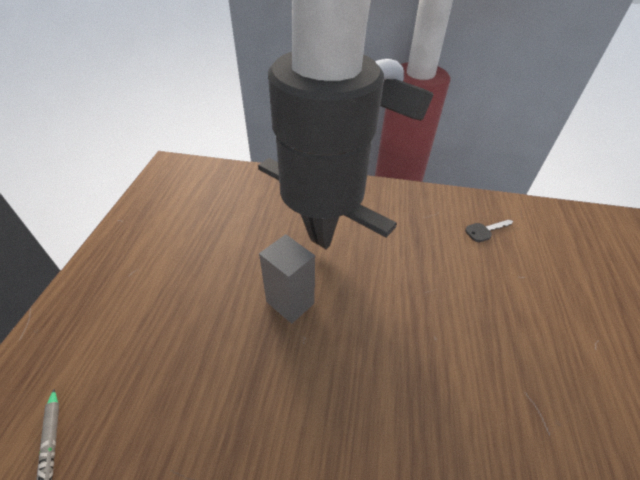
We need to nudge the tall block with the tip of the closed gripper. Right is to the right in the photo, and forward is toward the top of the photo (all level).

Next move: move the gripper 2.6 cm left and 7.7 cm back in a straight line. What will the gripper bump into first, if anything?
The tall block
